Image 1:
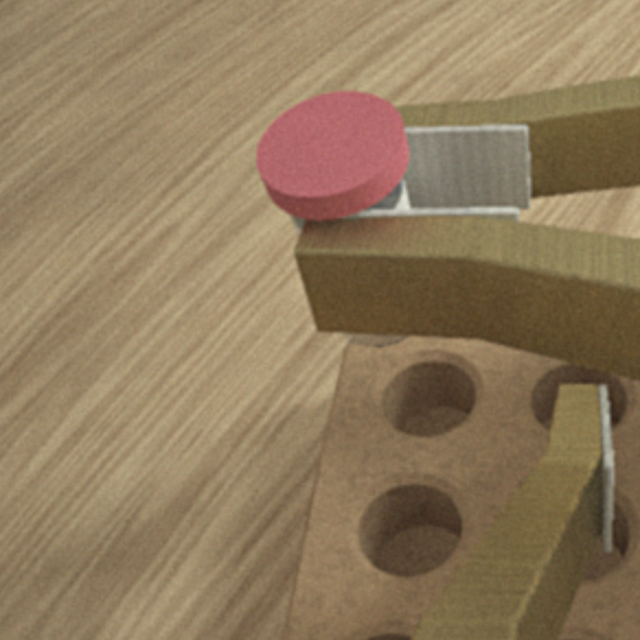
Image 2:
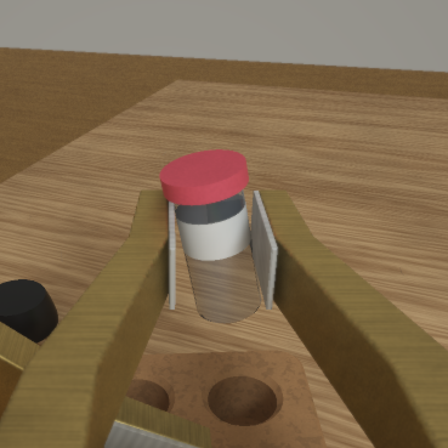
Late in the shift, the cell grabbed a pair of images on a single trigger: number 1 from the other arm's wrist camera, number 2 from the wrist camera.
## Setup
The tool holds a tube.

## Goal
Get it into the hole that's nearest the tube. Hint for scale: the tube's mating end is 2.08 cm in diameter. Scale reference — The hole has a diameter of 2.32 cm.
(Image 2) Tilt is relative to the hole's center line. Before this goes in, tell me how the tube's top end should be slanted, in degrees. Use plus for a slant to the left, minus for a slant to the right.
-9°
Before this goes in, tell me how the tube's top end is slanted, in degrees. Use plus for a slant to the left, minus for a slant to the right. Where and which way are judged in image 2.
+9°
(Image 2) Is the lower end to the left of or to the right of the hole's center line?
left
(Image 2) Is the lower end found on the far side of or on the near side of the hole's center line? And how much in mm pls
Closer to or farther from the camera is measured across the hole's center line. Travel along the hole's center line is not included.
4 mm to the far side
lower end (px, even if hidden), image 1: (381, 307)
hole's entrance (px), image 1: (427, 392)
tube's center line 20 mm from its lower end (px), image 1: (362, 247)
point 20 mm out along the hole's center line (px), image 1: (415, 336)
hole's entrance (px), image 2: (242, 395)
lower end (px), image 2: (229, 305)
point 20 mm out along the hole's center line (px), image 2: (242, 347)
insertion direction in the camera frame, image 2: [0.05, 0.90, 0.44]
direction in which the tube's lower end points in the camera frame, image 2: [0.20, 0.88, 0.43]
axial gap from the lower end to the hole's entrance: 34 mm
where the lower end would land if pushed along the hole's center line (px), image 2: (229, 385)
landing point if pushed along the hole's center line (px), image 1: (406, 405)
